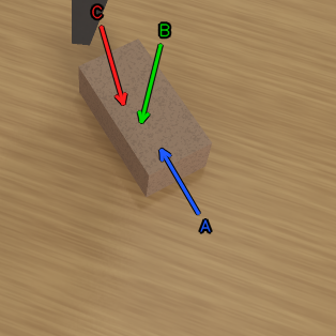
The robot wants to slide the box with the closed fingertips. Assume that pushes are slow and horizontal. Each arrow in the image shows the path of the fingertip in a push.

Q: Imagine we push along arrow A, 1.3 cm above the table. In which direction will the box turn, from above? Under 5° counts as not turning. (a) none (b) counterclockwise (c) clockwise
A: a

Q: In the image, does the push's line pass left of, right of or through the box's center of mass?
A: Through it

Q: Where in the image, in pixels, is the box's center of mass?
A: (142, 116)

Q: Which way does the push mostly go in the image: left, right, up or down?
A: up

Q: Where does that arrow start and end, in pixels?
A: From (198, 213) to (161, 150)
